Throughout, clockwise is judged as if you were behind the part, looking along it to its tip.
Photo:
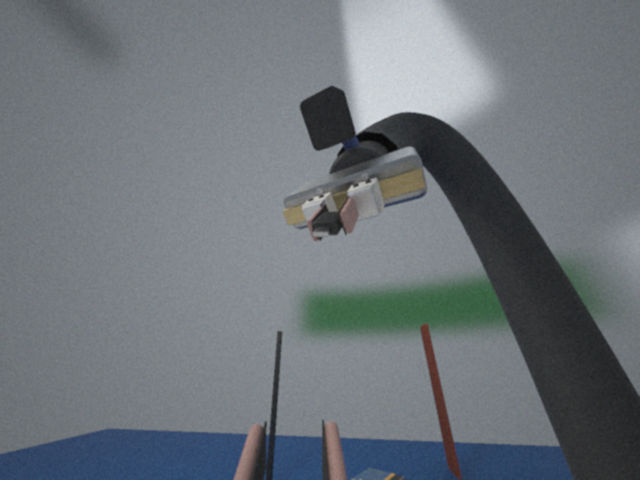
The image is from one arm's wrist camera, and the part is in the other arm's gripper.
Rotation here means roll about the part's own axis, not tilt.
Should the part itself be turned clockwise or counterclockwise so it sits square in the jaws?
Clockwise
